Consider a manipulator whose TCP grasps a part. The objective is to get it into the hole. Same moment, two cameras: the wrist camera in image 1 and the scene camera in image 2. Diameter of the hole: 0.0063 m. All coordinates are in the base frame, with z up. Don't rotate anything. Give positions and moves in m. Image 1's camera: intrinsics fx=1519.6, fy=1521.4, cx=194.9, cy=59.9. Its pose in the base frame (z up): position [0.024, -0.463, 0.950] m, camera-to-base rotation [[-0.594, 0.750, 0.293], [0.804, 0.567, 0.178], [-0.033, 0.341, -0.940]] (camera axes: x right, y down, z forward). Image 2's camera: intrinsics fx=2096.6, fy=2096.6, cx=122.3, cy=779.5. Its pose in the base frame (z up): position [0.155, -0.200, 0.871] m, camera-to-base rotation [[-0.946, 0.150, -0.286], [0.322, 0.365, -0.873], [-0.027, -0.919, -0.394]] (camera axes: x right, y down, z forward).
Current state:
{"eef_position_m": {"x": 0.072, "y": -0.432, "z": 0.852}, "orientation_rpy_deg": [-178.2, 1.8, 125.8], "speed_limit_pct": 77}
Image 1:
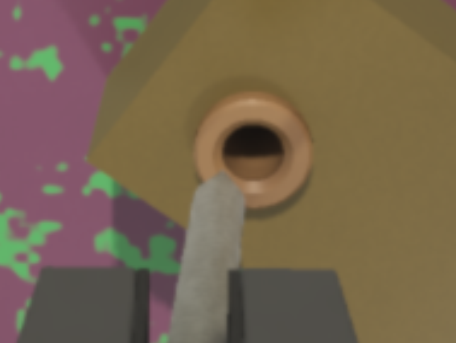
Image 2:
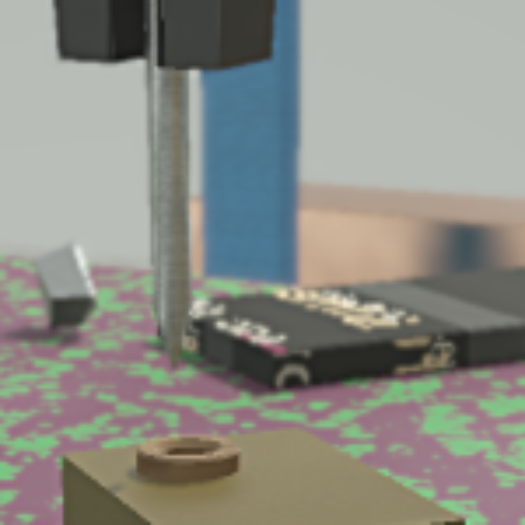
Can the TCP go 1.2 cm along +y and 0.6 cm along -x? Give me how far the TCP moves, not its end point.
{"x": -0.006, "y": 0.012, "z": 0.000}
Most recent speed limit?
77%
